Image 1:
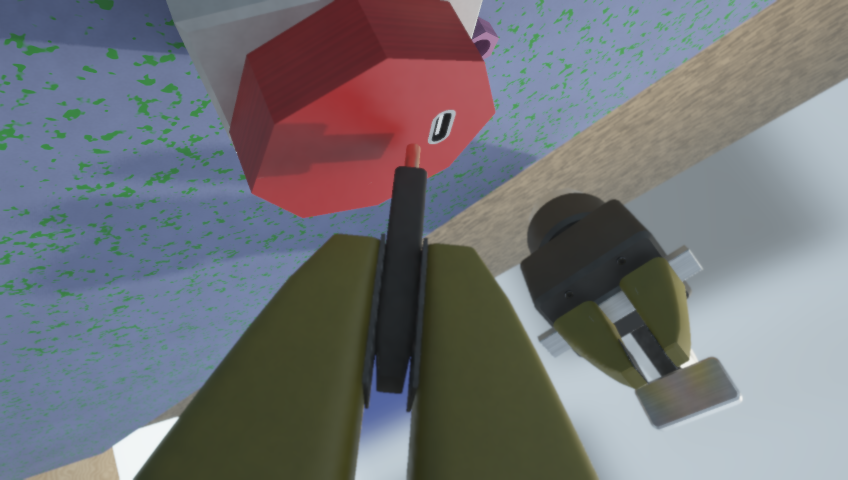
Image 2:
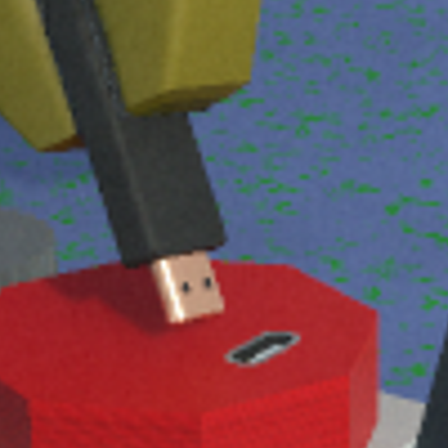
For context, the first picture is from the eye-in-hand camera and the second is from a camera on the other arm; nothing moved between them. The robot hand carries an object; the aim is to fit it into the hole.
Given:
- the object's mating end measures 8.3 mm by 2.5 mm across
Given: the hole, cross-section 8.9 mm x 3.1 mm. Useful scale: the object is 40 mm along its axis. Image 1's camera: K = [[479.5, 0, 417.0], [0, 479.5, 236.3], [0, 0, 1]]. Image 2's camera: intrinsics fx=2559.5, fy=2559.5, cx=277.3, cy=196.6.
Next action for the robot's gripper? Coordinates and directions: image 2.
Swing the object's back end 17° right and 26° toward the camera, pivoting on its tip. Shift the object 6.8 mm right and 1.9 mm toward the camera. Then guide it straight in.
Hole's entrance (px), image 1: (441, 127)
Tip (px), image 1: (412, 158)
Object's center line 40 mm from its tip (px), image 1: (390, 382)
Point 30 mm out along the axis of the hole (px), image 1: (518, 276)
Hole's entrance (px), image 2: (262, 347)
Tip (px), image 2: (197, 319)
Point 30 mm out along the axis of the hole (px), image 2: (258, 74)
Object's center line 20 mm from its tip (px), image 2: (140, 141)
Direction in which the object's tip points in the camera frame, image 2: [0.31, 0.94, -0.12]
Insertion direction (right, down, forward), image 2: [0.01, 0.95, 0.32]
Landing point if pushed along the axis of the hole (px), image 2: (198, 342)
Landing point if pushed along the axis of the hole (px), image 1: (406, 146)
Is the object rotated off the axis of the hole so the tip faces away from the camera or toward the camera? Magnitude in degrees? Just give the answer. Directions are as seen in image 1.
Away, 21°
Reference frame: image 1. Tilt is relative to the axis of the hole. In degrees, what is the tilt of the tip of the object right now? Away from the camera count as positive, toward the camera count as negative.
+21°
